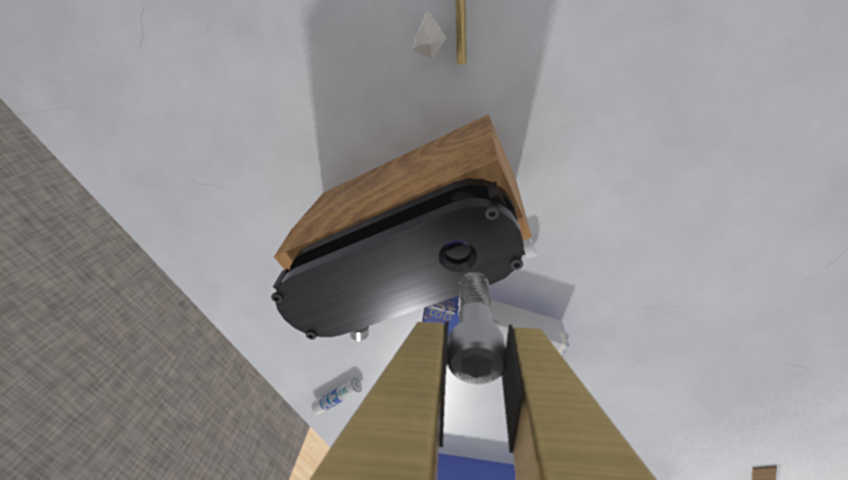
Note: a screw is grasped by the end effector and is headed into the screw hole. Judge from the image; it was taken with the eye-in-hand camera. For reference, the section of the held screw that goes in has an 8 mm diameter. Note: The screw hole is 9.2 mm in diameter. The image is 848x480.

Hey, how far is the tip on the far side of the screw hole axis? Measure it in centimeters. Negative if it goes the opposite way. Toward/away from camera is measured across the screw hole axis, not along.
-0.91
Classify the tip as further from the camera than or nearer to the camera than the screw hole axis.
nearer
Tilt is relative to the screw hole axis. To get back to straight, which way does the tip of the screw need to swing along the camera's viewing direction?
Toward the camera
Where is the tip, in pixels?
(473, 283)
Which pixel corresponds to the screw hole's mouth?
(457, 256)
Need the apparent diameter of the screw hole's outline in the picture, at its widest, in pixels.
28 px
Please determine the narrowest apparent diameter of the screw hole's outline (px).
22 px
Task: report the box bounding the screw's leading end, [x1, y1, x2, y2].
[459, 271, 488, 295]
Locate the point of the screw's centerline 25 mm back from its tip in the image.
(476, 352)
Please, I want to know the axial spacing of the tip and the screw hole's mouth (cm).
2.51 cm
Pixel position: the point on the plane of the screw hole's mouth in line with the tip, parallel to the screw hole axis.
(470, 233)
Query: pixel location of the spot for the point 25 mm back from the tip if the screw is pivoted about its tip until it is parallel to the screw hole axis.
(478, 357)
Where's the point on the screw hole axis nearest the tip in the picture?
(458, 309)
